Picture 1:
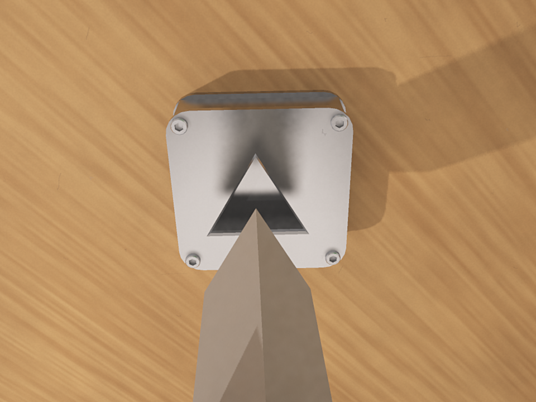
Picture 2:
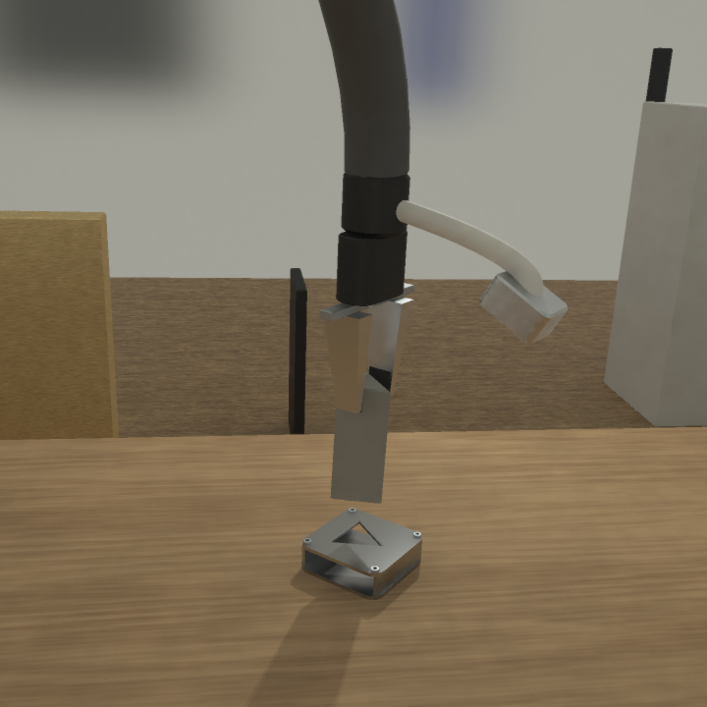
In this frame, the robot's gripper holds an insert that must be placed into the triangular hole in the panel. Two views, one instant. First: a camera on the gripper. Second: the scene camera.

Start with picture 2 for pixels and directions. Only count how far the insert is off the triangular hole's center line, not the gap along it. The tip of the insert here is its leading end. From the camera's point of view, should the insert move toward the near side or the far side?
Toward the near side.
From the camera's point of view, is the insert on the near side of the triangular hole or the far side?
The far side.
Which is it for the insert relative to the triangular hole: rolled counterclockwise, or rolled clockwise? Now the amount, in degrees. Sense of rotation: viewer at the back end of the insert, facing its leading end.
0.6° clockwise
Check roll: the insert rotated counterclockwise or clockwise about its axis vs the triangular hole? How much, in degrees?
0.6° clockwise
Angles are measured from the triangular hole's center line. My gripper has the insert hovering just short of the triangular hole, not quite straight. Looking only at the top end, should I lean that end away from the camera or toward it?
Away from the camera.
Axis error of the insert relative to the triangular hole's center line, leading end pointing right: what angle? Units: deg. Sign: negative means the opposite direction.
-1.5
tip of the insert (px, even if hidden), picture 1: [257, 262]
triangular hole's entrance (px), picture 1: [257, 209]
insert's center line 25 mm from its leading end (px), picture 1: [259, 306]
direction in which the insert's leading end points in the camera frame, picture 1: [-0.04, -0.44, 0.90]
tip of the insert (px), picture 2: [357, 494]
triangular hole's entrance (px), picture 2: [357, 535]
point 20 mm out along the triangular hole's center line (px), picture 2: [358, 512]
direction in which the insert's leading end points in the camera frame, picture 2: [-0.06, 0.93, 0.37]
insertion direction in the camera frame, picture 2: [-0.04, 0.95, 0.32]
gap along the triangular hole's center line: 34 mm
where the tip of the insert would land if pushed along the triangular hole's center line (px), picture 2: [355, 534]
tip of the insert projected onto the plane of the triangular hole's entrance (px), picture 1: [257, 213]
